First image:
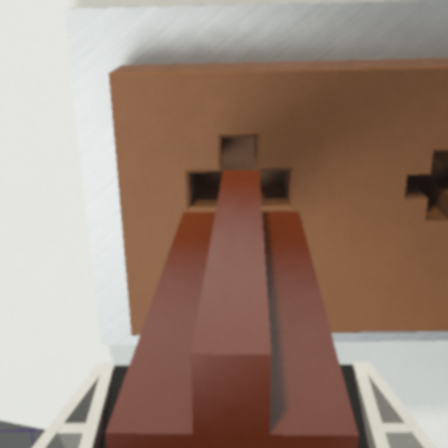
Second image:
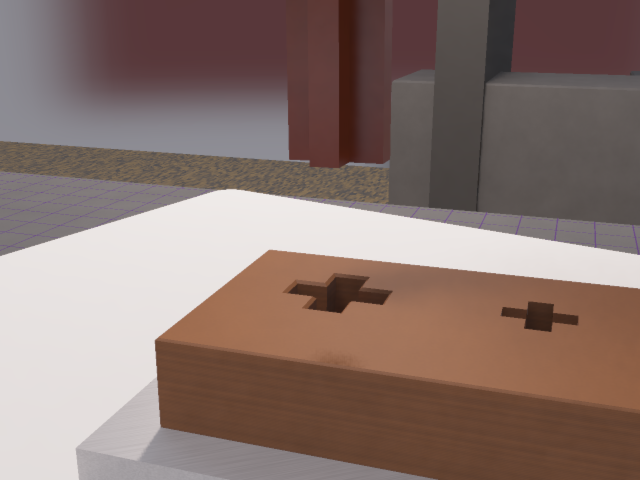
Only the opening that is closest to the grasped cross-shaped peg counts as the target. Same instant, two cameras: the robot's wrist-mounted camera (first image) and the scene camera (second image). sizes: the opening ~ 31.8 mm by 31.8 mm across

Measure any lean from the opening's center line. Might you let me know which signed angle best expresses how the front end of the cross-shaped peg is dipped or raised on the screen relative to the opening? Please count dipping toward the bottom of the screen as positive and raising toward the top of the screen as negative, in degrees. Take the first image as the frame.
+1.7°
